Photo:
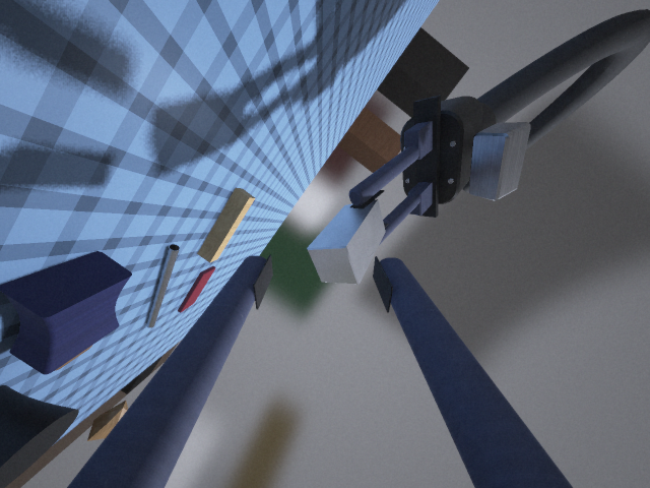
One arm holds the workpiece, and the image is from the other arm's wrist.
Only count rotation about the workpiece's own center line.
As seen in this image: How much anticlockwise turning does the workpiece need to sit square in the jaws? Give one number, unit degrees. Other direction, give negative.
-6
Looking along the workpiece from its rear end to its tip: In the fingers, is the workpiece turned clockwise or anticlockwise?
clockwise
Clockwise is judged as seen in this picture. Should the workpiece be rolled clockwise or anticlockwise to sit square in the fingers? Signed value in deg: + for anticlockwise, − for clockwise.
-6
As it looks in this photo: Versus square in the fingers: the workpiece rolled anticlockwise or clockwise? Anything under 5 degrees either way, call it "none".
anticlockwise
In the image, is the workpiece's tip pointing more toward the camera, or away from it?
toward
